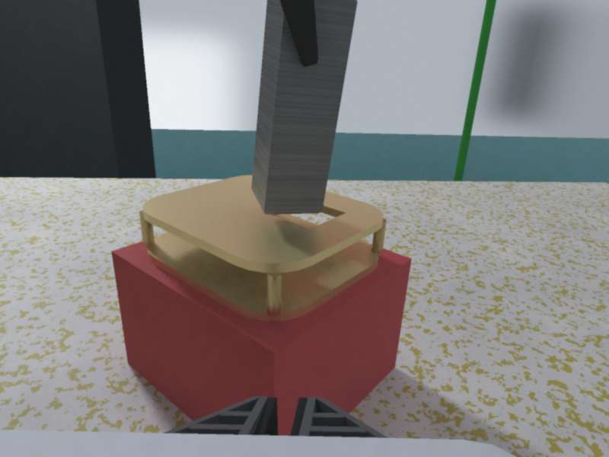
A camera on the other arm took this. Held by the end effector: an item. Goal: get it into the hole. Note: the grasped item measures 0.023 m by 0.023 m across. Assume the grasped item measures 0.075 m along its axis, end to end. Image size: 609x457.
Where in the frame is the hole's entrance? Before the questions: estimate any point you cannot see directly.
[305, 212]
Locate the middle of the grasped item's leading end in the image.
[285, 202]
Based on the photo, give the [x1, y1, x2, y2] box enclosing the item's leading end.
[254, 192, 317, 214]
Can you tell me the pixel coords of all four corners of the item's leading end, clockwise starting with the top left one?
[254, 192], [301, 192], [317, 213], [266, 214]
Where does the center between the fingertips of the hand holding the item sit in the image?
[302, 51]
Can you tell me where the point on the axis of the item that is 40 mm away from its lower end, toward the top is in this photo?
[297, 100]
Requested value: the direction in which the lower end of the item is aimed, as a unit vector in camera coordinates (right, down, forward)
[-0.13, 0.88, 0.45]
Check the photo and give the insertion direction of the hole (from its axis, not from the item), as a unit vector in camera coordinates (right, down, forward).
[-0.04, 0.92, 0.39]
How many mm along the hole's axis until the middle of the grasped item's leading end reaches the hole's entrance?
6.3 mm
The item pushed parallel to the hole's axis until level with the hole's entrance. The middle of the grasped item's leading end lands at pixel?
[284, 217]
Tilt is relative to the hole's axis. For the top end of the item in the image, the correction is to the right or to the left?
left
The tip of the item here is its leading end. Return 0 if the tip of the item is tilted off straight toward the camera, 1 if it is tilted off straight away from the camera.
1
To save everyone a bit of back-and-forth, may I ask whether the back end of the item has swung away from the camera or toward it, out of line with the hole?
Toward
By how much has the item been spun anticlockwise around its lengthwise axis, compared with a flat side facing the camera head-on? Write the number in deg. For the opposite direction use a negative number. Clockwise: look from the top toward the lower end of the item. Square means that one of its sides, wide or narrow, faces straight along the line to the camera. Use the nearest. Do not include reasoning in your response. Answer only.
18
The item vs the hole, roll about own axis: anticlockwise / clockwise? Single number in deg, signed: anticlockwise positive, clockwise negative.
-31
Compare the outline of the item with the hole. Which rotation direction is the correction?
Counterclockwise
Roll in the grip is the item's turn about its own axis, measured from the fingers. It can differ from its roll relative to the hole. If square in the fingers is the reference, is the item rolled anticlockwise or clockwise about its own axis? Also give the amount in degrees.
Anticlockwise, 6 deg
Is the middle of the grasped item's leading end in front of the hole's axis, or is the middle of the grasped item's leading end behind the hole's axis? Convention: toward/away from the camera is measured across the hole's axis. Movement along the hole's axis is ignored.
In front
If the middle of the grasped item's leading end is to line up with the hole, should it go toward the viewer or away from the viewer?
Away
